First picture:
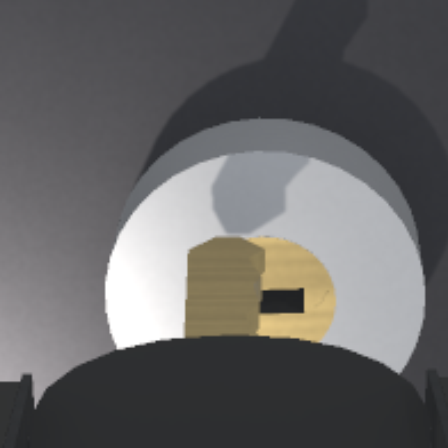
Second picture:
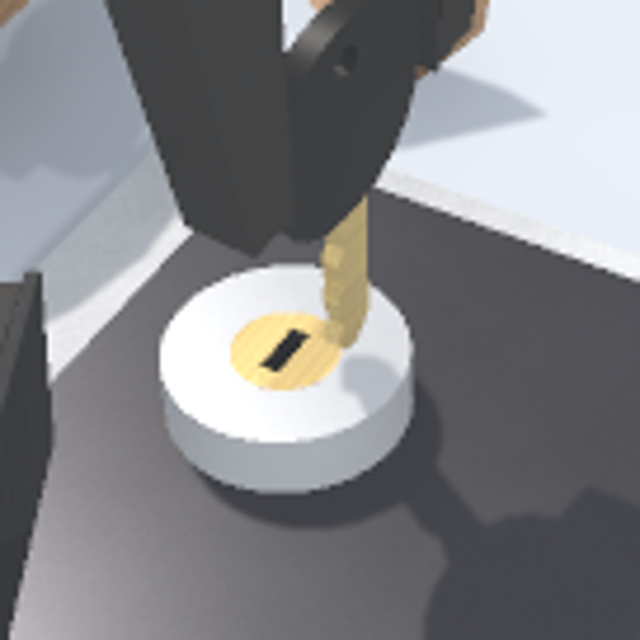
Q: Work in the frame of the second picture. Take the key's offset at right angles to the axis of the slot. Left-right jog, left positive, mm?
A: 6.9 mm
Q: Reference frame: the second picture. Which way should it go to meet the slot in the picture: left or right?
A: Left
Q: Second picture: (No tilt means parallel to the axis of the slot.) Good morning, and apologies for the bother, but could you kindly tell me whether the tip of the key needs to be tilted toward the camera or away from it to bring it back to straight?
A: Toward
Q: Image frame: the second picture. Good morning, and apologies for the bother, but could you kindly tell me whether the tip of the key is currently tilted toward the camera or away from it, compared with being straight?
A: Away
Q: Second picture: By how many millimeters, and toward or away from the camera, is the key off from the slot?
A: 1.2 mm toward the camera.
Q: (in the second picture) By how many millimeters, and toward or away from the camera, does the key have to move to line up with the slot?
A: 1.2 mm away from the camera.
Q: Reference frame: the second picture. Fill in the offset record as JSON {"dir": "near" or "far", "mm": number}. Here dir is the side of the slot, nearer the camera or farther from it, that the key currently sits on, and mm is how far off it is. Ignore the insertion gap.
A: {"dir": "near", "mm": 1.2}
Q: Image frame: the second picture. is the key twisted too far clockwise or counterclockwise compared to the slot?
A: clockwise
